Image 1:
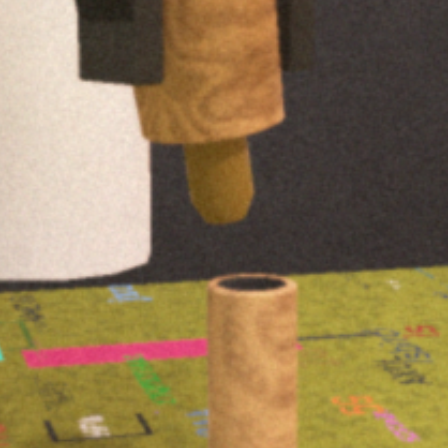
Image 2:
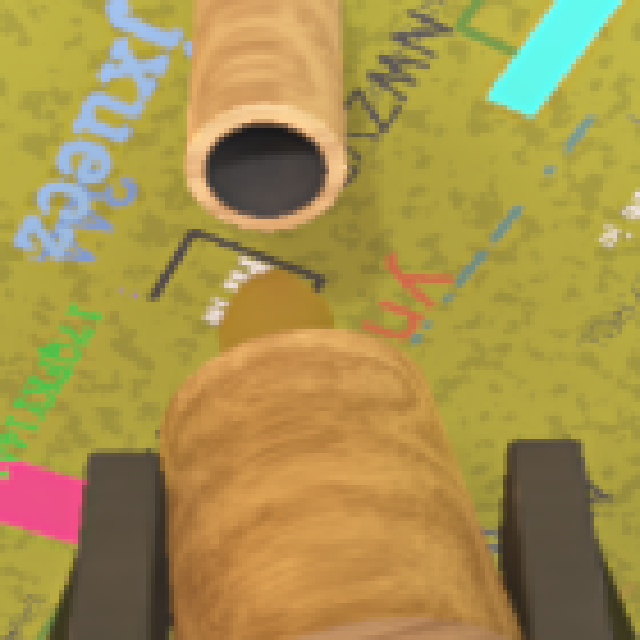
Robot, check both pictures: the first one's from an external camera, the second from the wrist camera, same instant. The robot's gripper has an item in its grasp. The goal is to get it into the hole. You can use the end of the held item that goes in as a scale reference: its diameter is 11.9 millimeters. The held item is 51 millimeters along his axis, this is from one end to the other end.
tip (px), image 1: (225,217)
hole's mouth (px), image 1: (251,283)
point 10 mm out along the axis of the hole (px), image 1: (251,231)
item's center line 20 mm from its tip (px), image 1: (211,114)
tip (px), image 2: (268,297)
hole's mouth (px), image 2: (265,171)
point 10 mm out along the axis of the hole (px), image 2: (264,235)
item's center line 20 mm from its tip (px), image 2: (300,442)
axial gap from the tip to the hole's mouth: 11.6 mm
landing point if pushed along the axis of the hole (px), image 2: (269,223)
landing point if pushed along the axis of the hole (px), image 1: (225,277)

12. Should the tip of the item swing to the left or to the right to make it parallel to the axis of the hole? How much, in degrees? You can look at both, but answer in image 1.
7° left

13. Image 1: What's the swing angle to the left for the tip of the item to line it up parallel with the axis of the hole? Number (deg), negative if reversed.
7

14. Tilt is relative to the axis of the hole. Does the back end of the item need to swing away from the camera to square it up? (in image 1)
Yes

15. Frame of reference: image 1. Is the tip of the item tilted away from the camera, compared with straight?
Yes

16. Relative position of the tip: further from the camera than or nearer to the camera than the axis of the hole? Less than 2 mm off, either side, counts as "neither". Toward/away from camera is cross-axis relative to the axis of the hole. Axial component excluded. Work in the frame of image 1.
further

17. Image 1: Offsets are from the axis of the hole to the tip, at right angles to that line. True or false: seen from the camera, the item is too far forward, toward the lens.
False
